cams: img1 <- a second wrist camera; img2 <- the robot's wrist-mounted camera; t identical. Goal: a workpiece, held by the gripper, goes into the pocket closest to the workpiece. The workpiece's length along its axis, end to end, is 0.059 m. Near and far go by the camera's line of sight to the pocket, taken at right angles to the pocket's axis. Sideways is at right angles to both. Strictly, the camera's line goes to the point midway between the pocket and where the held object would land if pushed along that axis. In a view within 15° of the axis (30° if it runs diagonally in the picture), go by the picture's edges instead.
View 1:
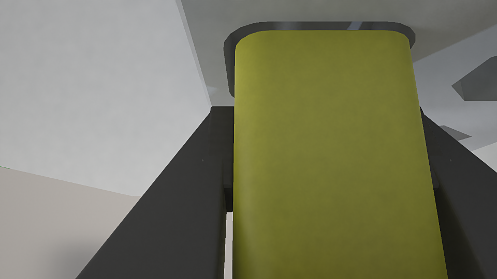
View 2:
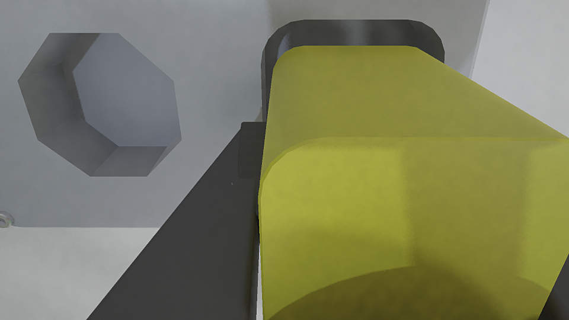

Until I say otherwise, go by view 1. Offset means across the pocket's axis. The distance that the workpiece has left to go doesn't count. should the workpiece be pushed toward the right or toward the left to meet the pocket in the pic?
toward the left
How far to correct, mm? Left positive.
1 mm
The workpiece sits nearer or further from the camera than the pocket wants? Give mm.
Nearer, 3 mm.
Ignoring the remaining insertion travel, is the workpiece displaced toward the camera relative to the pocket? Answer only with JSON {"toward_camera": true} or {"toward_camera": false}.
{"toward_camera": true}
